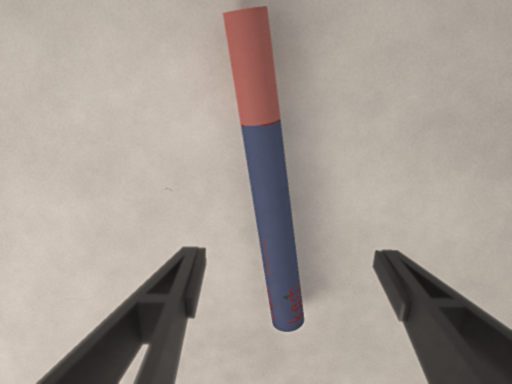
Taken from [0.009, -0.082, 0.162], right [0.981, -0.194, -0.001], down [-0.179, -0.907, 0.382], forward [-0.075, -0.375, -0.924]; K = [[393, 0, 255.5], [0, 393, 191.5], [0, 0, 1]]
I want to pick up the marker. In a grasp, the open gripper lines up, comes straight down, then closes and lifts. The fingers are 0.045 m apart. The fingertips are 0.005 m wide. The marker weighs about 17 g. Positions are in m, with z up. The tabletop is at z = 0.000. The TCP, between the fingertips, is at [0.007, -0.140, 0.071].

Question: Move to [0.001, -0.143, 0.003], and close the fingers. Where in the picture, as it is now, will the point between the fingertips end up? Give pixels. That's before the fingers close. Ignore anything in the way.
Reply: [266, 181]

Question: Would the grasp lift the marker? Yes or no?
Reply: Yes

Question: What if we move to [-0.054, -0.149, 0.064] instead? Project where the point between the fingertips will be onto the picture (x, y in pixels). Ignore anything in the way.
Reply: [98, 302]

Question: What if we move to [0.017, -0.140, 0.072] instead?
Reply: [327, 252]
